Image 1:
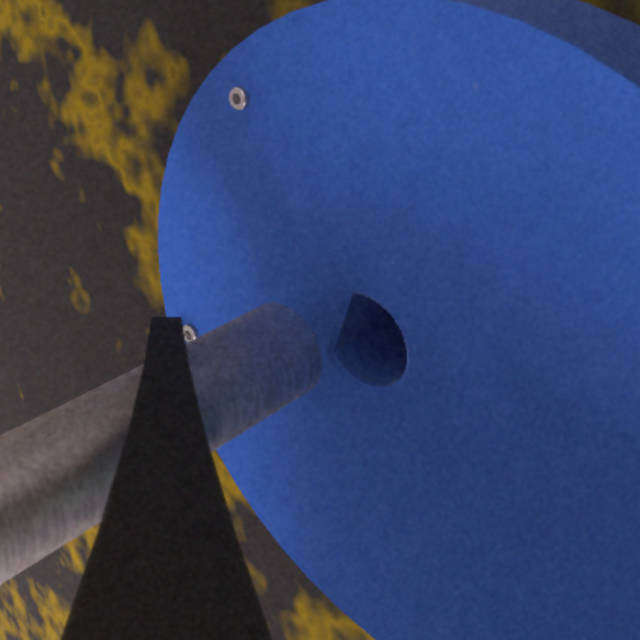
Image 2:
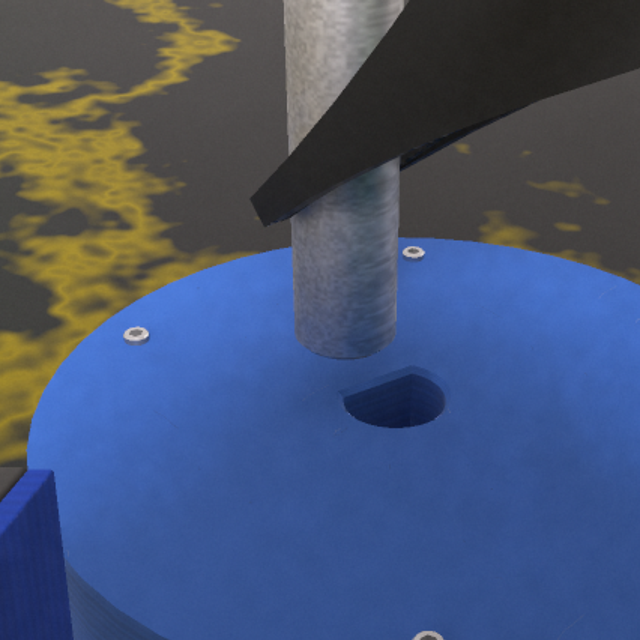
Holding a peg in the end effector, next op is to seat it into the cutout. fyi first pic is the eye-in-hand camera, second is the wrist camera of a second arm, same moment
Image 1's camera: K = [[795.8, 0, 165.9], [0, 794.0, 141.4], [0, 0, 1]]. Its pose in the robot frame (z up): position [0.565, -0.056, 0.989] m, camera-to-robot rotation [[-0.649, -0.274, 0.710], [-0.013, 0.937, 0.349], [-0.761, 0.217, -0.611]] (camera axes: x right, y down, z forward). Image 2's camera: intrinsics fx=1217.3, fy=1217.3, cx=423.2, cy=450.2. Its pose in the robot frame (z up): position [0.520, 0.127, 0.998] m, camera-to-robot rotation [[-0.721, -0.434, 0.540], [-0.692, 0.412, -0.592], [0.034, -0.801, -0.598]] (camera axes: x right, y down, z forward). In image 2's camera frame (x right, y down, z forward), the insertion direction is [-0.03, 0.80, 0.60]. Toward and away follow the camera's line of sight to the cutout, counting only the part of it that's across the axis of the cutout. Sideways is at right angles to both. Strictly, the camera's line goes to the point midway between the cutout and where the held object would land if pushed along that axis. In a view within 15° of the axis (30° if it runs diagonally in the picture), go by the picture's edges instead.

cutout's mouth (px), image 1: (361,342)
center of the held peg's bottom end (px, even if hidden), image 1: (289,344)
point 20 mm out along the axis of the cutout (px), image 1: (276,393)
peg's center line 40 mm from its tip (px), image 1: (85,458)
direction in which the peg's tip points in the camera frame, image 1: [0.76, -0.22, 0.61]
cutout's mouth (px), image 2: (394,394)
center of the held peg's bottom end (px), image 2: (345,336)
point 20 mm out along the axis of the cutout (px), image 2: (397,277)
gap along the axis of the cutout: 7.2 mm
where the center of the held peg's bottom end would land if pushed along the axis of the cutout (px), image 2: (345,376)
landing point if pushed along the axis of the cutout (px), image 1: (317,328)
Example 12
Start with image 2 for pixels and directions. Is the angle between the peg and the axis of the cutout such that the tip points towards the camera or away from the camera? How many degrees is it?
0°
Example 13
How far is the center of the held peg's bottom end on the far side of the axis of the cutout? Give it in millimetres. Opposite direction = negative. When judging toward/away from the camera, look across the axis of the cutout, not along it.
4.8
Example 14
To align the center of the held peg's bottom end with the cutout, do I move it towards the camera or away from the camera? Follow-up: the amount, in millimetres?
towards, 4.8 mm
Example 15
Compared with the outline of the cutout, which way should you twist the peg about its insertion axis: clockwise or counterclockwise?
Twist it clockwise.
